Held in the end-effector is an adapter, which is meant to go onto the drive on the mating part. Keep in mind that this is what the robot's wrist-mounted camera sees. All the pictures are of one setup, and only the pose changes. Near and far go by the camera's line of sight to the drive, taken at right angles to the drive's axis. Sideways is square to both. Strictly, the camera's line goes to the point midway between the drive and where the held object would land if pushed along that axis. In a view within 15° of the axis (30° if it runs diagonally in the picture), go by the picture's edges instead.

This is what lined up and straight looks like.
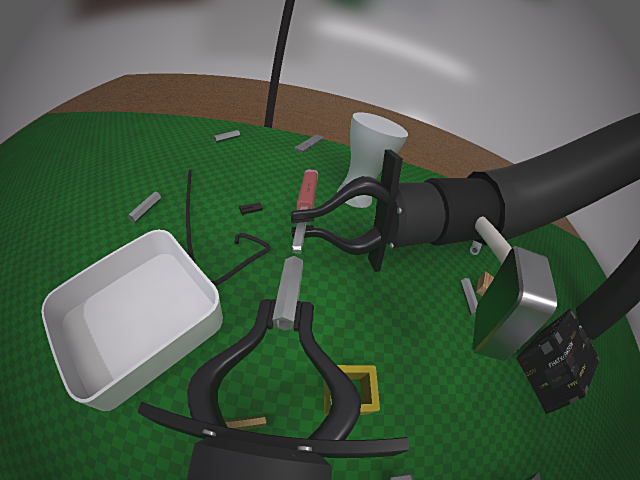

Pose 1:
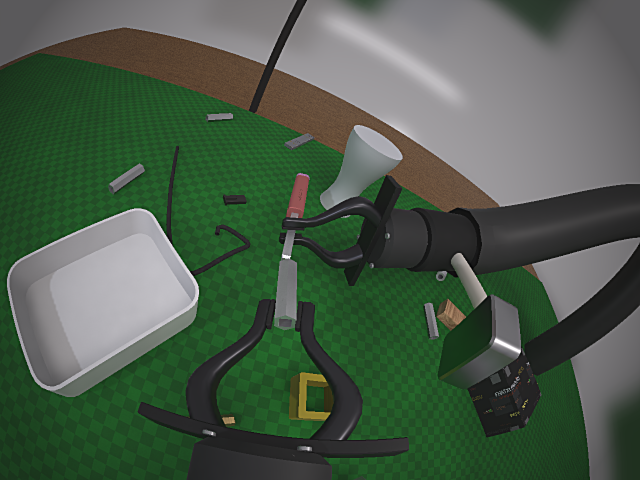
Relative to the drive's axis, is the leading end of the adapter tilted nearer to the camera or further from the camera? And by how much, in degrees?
Further, 6°
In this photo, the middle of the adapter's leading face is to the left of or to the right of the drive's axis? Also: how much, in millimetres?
Right, 2.5 mm
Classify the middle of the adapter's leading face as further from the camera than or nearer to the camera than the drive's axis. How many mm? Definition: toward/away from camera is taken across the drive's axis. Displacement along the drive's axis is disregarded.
Nearer, 3.2 mm
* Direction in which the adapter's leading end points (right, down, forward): [-0.06, -0.56, 0.83]

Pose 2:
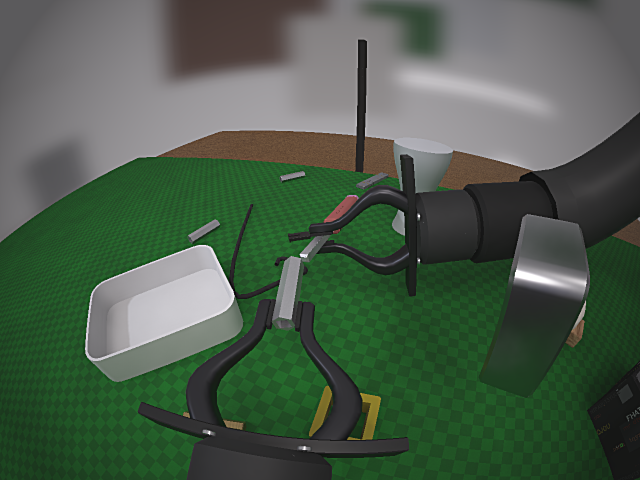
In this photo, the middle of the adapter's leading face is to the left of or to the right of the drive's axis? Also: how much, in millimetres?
Left, 3.0 mm
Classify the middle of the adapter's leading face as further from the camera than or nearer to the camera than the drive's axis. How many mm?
Nearer, 0.2 mm
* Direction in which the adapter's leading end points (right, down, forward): [0.05, -0.61, 0.79]

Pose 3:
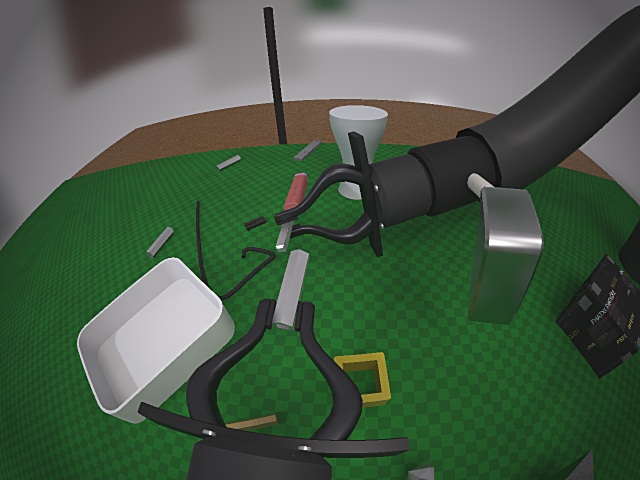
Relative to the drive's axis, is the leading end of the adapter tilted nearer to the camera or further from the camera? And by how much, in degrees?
Nearer, 17°
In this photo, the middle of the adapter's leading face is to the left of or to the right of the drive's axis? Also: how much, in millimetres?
Right, 13.6 mm
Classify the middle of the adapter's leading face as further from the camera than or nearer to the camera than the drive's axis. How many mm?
Nearer, 15.1 mm
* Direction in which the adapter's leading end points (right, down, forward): [0.16, -0.78, 0.60]

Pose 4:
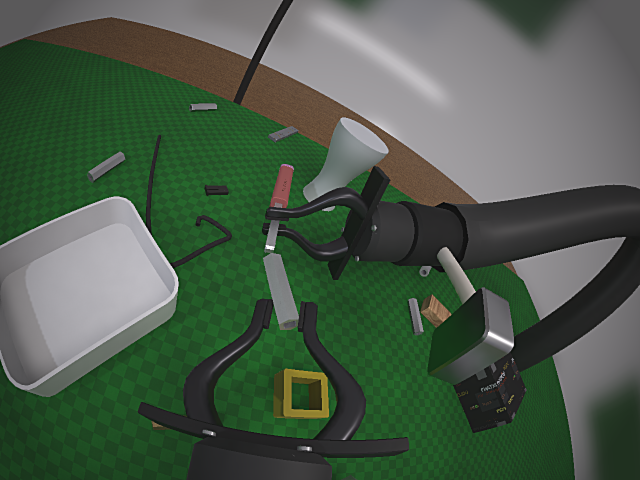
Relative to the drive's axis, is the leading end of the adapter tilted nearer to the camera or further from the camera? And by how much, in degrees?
Nearer, 2°
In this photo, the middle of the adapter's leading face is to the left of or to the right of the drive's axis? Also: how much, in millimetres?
Right, 3.1 mm
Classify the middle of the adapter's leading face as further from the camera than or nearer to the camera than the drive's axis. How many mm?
Further, 0.2 mm
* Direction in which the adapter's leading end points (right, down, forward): [-0.30, -0.69, 0.66]

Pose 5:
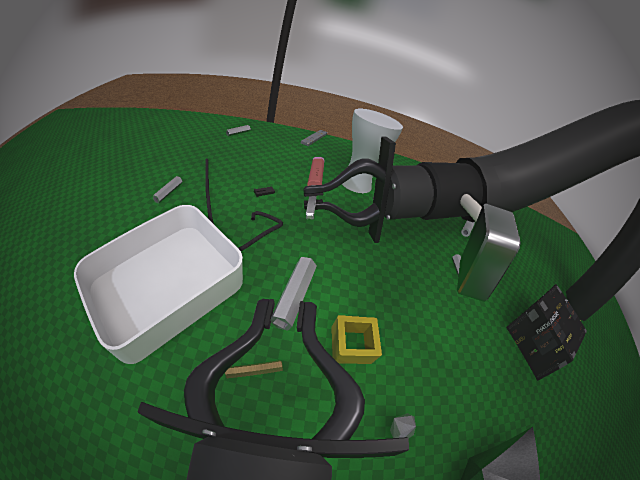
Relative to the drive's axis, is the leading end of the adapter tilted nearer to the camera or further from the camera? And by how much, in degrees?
Nearer, 3°
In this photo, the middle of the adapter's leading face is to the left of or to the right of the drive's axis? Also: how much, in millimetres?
Right, 2.9 mm
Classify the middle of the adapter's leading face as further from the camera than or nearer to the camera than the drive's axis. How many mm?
Nearer, 3.0 mm
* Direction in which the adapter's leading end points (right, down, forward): [0.26, -0.61, 0.75]

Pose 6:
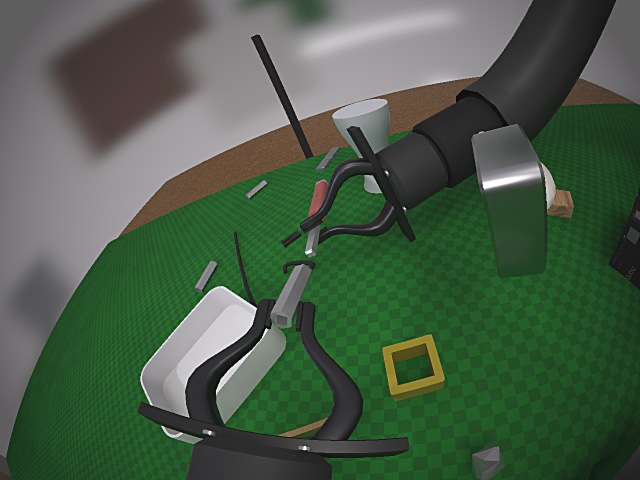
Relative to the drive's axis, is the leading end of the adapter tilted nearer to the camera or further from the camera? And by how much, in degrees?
Further, 8°
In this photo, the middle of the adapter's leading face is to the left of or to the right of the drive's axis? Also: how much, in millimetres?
Left, 2.7 mm
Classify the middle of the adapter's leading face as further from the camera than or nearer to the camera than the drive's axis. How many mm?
Nearer, 3.0 mm
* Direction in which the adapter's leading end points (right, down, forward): [0.19, -0.43, 0.88]

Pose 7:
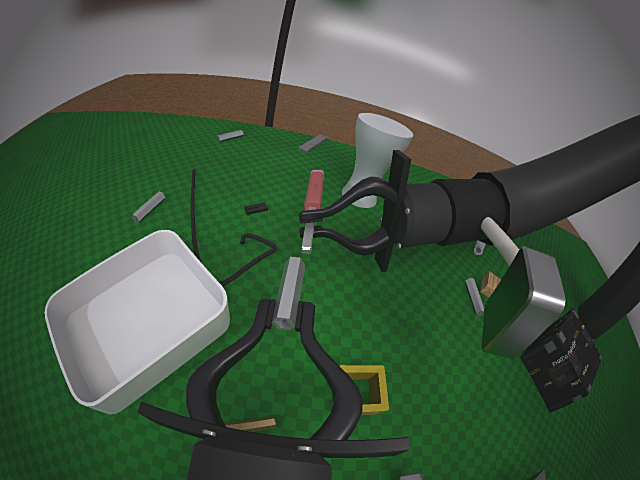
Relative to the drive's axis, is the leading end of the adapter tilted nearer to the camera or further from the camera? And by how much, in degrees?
0°
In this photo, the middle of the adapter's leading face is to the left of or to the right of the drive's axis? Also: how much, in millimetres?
Left, 5.9 mm
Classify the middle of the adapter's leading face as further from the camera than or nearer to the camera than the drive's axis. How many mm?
Further, 1.3 mm
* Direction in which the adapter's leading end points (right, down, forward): [0.07, -0.61, 0.79]
